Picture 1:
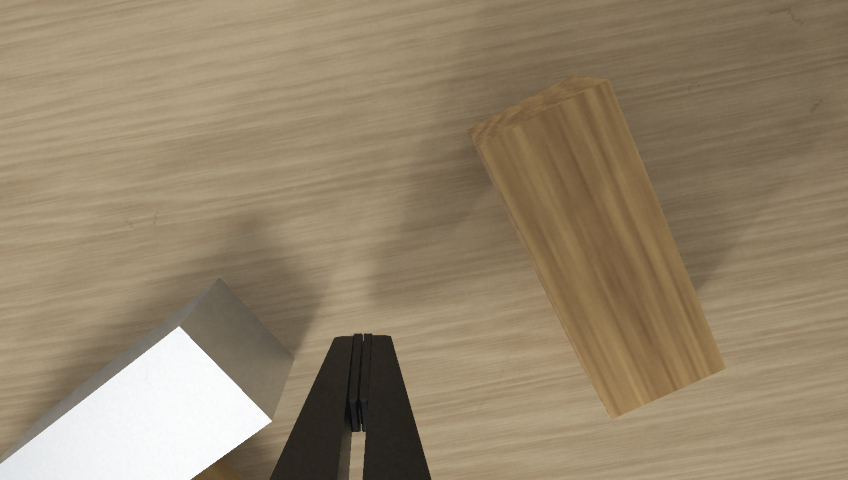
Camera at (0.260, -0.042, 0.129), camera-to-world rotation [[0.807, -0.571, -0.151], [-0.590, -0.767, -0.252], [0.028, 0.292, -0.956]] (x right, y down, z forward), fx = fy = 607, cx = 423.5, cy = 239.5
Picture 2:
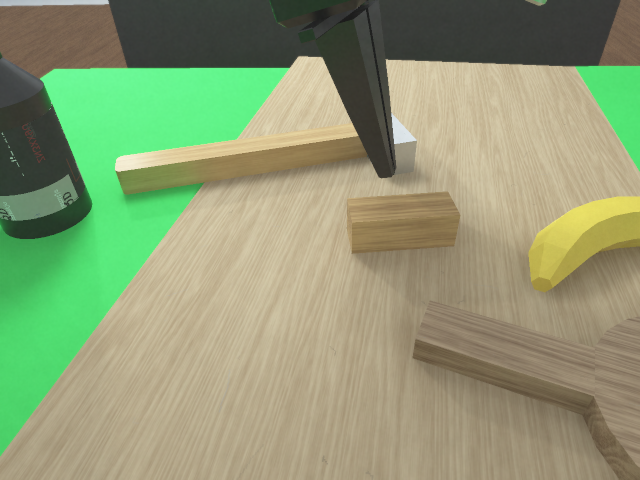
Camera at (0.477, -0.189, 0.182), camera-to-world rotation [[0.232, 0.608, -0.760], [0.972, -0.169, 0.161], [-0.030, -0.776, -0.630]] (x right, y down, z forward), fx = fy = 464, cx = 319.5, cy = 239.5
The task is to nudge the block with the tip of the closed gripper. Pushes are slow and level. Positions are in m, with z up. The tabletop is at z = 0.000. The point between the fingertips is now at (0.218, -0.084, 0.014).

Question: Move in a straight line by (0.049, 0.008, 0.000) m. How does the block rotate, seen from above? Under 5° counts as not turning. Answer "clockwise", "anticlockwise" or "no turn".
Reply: clockwise
